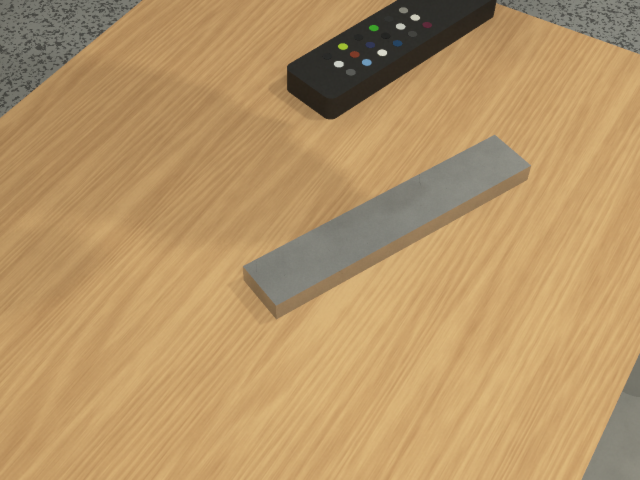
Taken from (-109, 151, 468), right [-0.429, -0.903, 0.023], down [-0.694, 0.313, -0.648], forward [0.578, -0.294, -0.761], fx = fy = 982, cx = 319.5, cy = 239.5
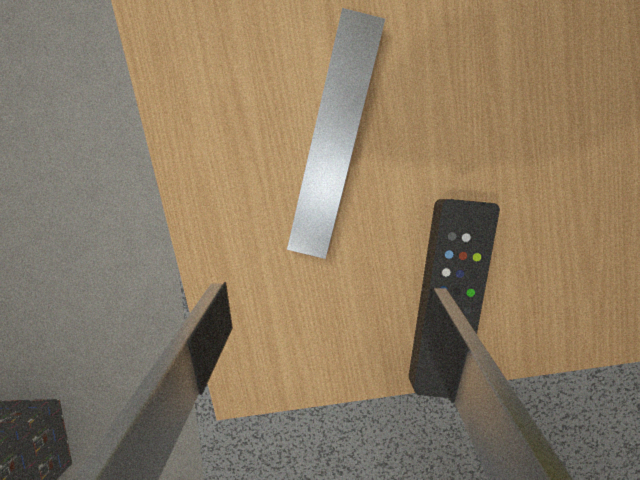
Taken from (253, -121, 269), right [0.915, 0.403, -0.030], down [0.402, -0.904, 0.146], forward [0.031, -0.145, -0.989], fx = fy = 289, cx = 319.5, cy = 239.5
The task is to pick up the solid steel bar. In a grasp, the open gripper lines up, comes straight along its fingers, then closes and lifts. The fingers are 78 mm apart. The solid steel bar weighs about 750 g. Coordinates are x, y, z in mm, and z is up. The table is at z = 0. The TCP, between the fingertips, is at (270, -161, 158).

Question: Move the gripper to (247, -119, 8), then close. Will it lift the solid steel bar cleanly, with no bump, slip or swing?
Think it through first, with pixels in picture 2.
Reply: Open fingertips: (280, 191) and (367, 193)
Their height above the table: 8 mm
Way in: clear.
The fingers overlap it by 9 mm from their tips.
Width at the pads: 40 mm
Once gripped, the pads press on it about 10° from head-on.
Weight: about 750 g
Center of mass: (333, 142)
That's more twist than the pads can resist.
Answer: No.
